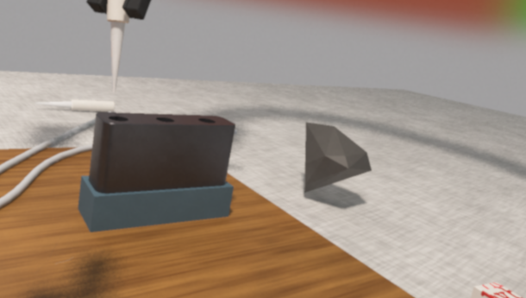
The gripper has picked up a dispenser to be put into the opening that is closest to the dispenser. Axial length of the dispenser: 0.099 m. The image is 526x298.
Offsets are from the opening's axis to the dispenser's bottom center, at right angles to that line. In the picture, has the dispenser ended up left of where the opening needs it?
Yes
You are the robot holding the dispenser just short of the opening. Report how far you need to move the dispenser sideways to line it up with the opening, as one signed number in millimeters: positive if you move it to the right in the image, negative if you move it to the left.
+5 mm
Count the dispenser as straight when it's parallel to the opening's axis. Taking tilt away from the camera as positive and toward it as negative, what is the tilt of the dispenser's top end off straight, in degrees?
+4.2°
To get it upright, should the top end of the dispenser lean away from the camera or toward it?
toward
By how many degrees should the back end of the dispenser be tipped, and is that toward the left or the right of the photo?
3.3°, toward the right.
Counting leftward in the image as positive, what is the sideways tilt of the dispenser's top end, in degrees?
3.3°
